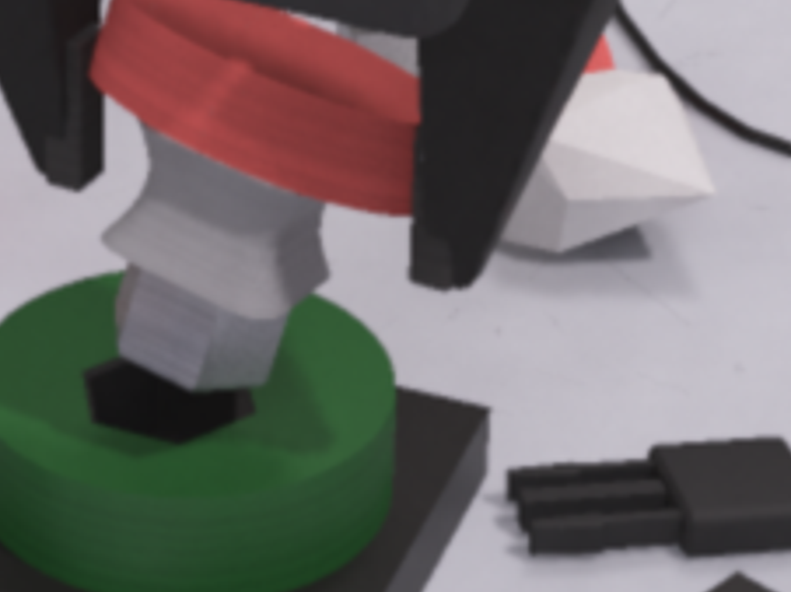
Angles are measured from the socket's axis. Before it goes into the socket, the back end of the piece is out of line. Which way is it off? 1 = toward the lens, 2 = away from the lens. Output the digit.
2
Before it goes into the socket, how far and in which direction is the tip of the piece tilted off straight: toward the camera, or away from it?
5° toward the camera
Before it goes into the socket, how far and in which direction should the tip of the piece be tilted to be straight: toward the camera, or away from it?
5° away from the camera
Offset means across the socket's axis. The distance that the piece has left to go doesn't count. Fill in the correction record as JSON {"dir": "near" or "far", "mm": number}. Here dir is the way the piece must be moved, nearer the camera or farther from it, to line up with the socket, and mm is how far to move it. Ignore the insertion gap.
{"dir": "far", "mm": 12.4}
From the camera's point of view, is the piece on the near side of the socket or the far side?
The near side.
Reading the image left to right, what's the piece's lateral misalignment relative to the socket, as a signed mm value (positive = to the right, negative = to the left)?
+2.9 mm
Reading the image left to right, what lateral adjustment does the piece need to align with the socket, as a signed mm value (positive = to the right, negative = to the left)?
-2.9 mm
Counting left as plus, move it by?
2.9 mm
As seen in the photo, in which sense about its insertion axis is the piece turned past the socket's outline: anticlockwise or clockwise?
clockwise
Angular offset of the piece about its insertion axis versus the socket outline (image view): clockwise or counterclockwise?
clockwise
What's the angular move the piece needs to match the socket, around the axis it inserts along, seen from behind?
4 degrees counterclockwise
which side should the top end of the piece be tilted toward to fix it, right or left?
left
